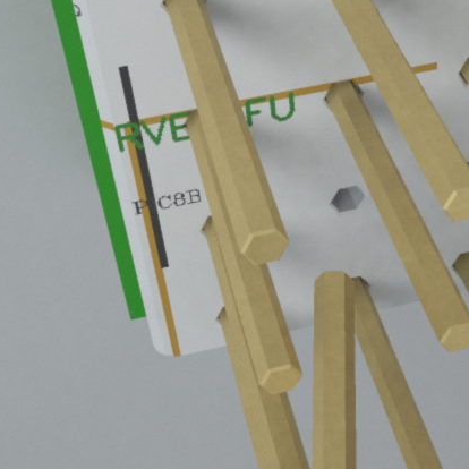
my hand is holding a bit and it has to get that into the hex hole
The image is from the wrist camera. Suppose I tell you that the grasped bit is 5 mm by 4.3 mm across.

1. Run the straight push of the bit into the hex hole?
No. Swing the bit's back end 18° to the right and 9° toward the viewer, pivoting on its tip. Move the bit 6 mm to the right and 19 mm away from the viewer. Then guide it straight in.
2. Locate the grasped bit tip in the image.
(334,279)
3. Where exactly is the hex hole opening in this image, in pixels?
(348,200)
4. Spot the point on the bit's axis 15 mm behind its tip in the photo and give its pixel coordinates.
(334,388)
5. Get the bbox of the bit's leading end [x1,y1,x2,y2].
[315, 269, 352, 288]
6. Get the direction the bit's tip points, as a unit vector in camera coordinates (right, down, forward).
[0.00, -0.82, 0.57]
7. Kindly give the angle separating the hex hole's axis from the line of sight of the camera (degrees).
42°
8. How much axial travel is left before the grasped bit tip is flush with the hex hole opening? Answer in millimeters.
34 mm
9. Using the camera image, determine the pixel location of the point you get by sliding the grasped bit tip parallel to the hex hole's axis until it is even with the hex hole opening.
(274,124)
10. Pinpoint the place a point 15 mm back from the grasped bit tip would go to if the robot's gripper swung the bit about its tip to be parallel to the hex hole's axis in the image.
(368,366)
